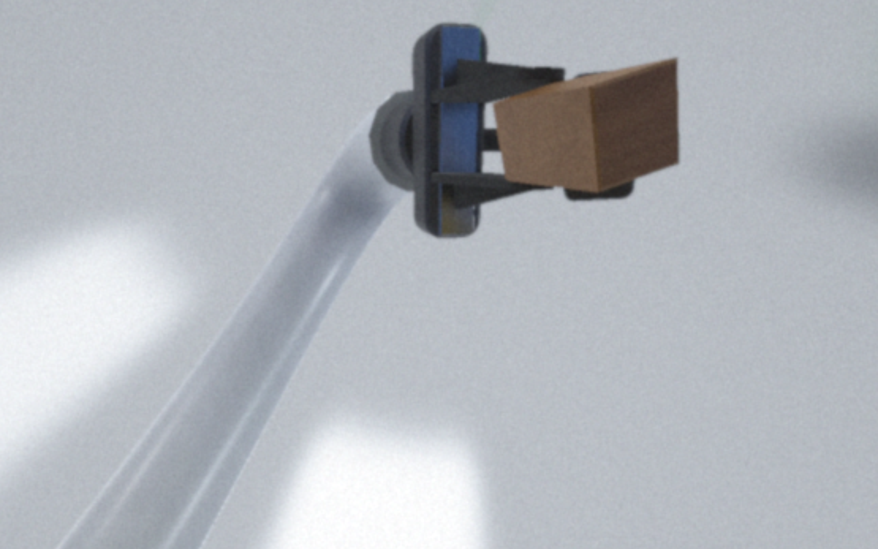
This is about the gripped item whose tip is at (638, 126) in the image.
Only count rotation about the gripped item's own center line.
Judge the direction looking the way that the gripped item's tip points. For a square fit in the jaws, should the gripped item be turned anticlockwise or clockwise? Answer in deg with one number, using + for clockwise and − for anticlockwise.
-16
